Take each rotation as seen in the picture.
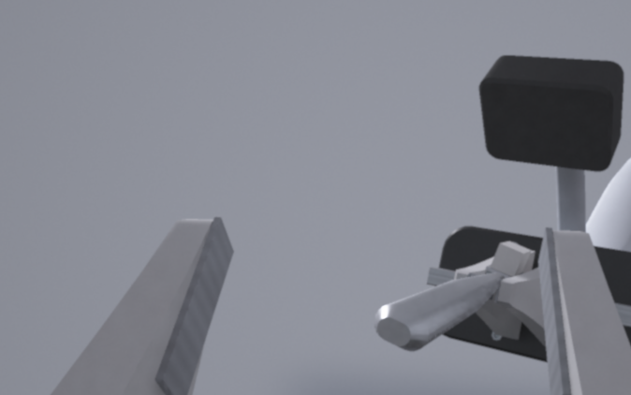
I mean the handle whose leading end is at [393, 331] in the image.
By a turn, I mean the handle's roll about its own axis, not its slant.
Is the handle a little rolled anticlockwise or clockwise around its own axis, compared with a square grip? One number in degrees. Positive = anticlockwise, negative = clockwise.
-14
